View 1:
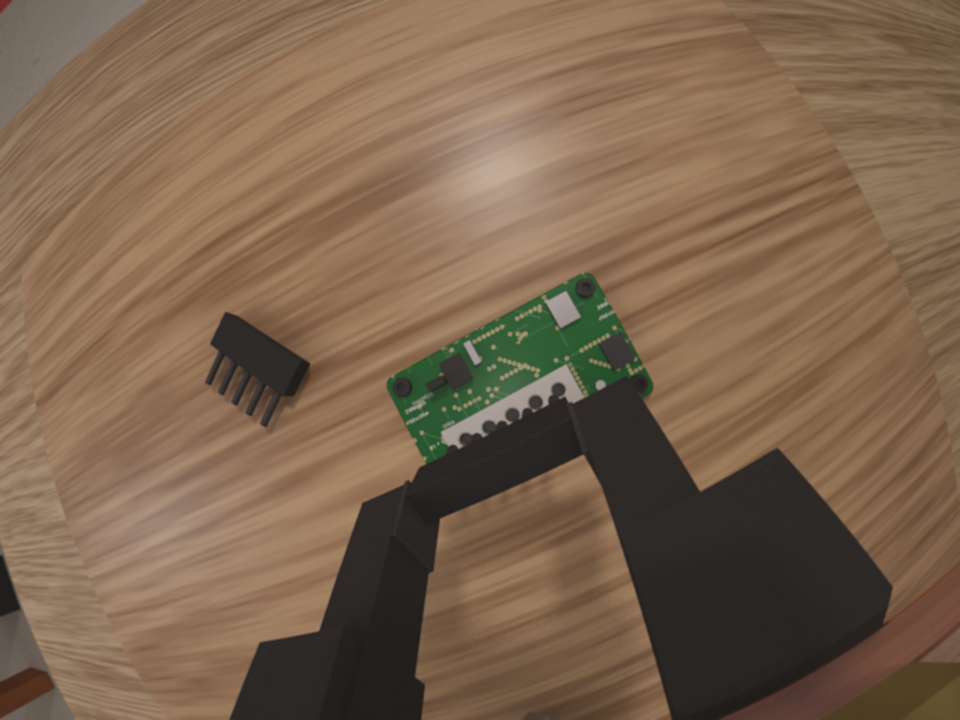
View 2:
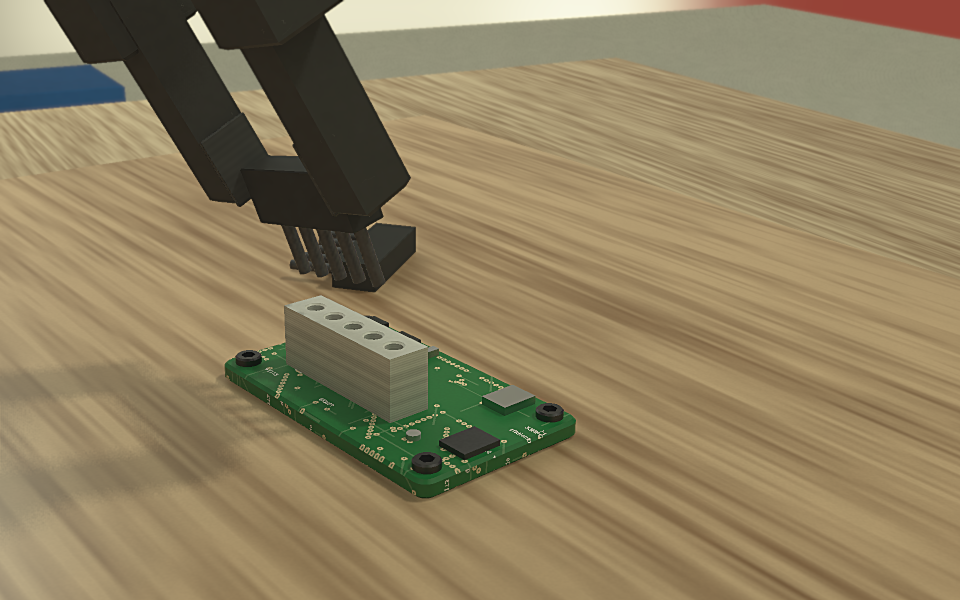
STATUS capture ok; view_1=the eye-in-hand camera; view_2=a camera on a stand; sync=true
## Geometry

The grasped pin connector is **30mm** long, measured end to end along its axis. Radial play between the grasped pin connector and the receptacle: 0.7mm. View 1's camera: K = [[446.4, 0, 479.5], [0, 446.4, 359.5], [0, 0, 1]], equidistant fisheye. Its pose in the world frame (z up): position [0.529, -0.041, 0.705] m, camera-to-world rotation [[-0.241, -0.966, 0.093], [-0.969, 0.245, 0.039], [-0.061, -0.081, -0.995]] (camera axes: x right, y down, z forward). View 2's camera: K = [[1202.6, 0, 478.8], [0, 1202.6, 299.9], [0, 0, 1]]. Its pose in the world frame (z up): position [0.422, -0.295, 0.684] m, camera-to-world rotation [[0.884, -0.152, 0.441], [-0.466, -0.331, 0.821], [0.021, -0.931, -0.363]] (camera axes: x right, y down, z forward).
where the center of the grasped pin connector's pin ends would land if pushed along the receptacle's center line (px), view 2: (341, 321)
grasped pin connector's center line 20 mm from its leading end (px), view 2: (313, 202)
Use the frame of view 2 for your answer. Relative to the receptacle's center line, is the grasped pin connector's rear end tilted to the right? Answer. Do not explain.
no
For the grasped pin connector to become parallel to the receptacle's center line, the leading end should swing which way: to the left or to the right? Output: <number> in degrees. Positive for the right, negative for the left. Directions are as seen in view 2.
-18
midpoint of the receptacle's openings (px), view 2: (353, 325)
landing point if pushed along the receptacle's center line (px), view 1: (502, 423)
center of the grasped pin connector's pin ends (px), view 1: (502, 425)
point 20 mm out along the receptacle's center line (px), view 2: (351, 248)
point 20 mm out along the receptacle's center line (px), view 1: (513, 418)
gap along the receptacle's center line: 11.5 mm
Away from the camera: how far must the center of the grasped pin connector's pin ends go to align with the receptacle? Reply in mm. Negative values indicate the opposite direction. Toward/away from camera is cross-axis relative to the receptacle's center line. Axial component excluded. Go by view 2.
-2.7
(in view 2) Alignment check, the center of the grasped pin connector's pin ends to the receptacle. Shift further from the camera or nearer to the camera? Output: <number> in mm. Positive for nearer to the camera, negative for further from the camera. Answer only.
2.7
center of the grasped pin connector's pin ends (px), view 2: (340, 277)
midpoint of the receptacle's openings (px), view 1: (512, 415)
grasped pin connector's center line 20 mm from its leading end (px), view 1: (496, 456)
